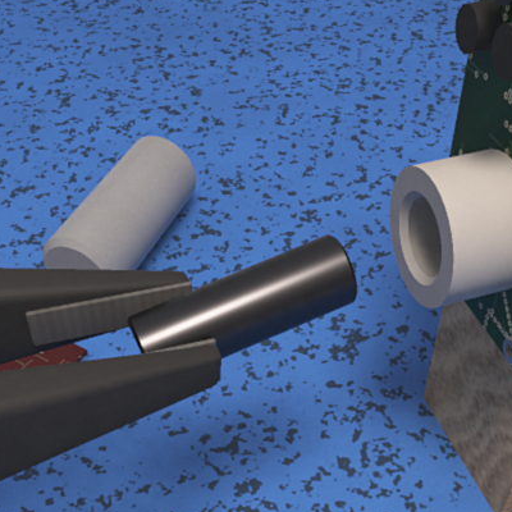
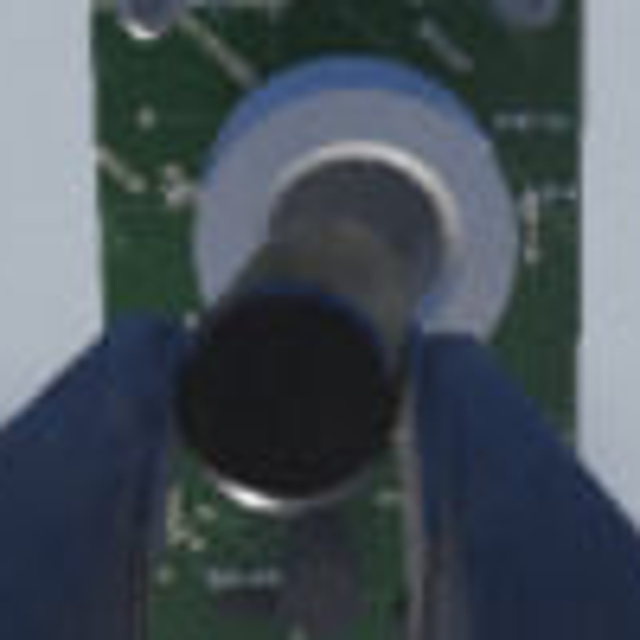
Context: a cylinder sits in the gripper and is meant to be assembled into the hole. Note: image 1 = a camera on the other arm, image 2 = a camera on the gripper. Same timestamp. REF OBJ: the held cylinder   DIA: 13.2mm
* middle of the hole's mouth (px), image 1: (419, 239)
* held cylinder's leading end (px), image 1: (342, 267)
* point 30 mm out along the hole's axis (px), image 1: (268, 274)
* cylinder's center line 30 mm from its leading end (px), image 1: (191, 331)
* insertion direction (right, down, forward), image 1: [0.95, -0.26, 0.19]
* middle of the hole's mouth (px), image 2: (356, 248)
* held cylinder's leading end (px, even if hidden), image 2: (327, 303)
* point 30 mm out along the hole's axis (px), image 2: (372, 356)
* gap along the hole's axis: 16.7 mm
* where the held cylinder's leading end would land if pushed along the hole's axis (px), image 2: (322, 247)
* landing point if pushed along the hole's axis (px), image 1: (425, 248)

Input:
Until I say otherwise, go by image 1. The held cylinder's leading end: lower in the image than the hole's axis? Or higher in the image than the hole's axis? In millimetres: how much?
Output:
lower, 1.9 mm

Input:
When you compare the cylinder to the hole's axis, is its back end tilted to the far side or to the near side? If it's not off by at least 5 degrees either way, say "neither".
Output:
neither

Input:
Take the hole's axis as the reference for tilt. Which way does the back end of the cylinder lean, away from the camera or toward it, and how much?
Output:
Away from the camera, 2 degrees.

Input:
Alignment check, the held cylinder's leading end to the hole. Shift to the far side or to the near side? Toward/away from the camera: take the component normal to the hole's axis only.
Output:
far side

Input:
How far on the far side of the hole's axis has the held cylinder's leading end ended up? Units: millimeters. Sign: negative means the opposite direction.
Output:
-2.0

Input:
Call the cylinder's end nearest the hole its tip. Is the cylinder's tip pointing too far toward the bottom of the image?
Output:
No
